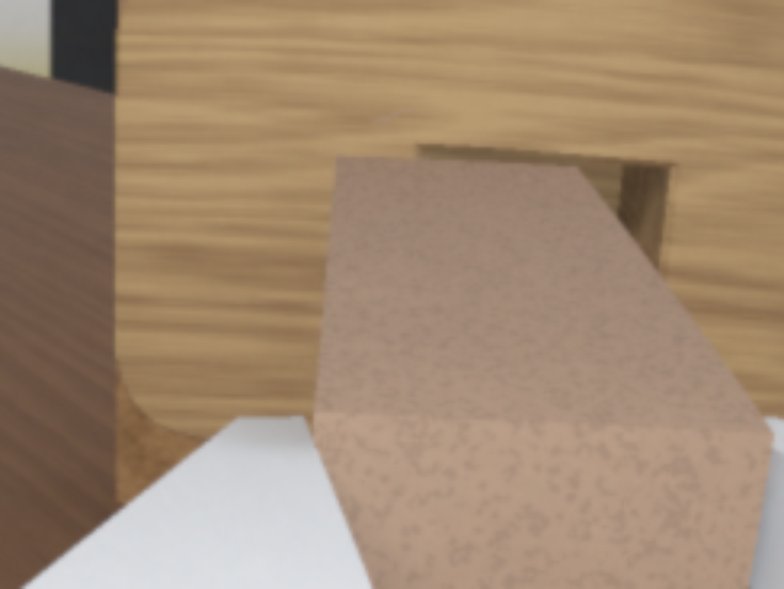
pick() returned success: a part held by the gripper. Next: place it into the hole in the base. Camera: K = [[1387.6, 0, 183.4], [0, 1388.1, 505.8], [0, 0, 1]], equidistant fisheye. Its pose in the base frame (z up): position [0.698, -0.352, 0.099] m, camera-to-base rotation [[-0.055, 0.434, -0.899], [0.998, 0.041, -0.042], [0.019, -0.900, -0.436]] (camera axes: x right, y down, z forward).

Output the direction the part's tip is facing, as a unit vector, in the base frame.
[-1.00, 0.06, -0.01]
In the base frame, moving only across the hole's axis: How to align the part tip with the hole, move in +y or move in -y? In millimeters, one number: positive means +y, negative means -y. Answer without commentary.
12.5
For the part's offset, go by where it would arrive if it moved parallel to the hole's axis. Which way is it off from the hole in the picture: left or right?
Left
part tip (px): (454, 212)
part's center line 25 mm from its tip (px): (469, 261)
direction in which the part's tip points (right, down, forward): [0.12, -0.42, 0.90]
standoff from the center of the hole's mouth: 2.5 mm
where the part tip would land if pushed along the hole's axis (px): (452, 208)
